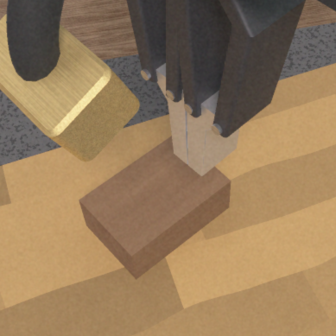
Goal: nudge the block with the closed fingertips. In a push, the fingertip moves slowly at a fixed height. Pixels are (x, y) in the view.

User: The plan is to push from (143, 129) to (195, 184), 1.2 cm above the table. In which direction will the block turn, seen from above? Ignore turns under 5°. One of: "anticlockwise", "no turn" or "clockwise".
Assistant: clockwise
